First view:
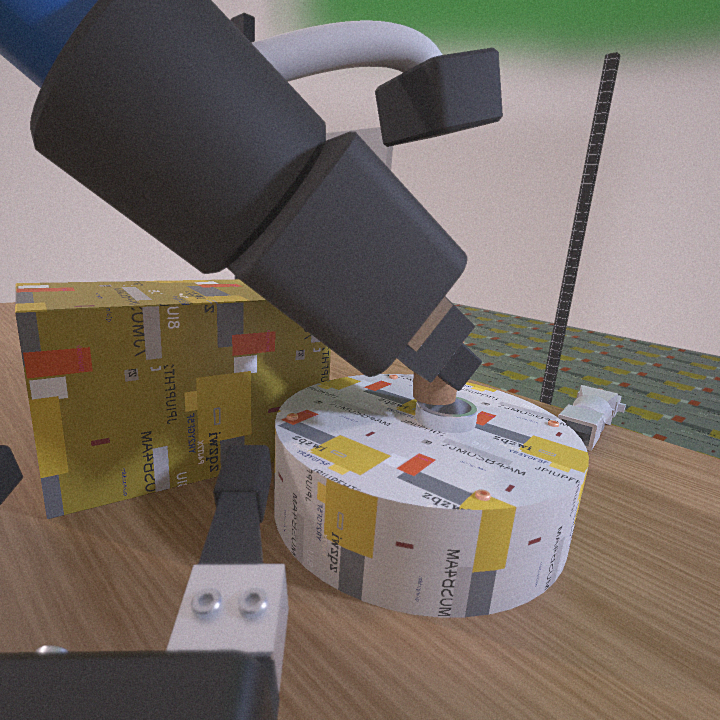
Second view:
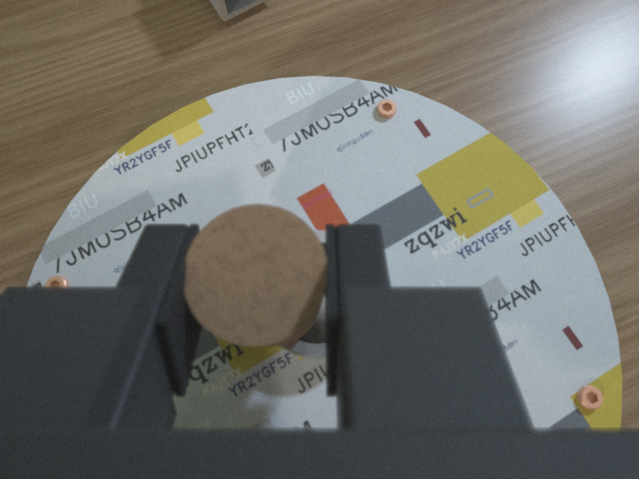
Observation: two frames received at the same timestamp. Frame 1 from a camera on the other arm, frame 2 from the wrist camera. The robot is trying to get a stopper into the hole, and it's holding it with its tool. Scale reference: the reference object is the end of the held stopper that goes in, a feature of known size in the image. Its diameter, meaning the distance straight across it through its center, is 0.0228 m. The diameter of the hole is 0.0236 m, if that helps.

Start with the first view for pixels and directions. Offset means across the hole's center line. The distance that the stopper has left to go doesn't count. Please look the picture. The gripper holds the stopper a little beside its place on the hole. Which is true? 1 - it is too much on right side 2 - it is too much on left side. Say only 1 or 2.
2
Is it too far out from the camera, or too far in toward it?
Too far out from the camera, 7.2 mm.
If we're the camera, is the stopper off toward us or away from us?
away from us
